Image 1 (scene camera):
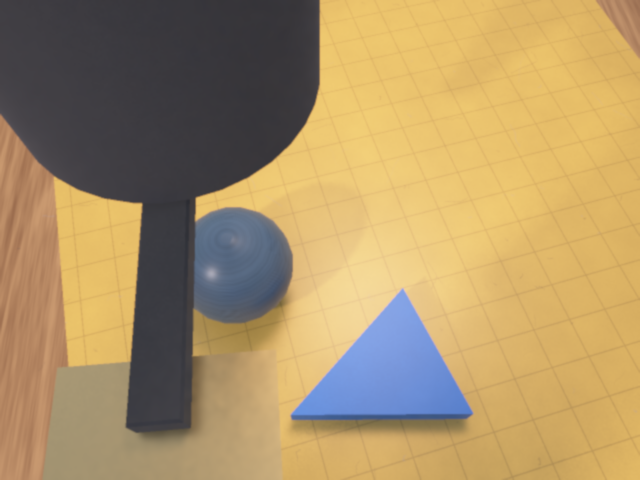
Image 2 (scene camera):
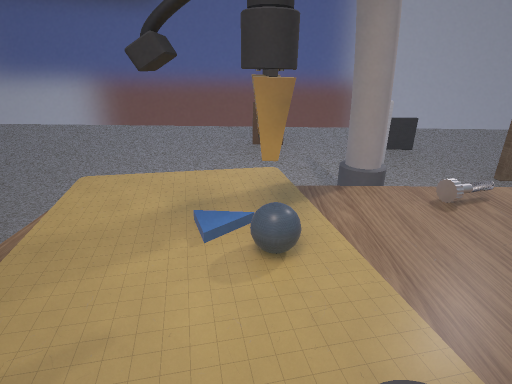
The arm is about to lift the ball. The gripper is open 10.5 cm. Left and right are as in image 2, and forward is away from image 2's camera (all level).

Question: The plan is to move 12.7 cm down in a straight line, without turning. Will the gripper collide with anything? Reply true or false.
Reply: true
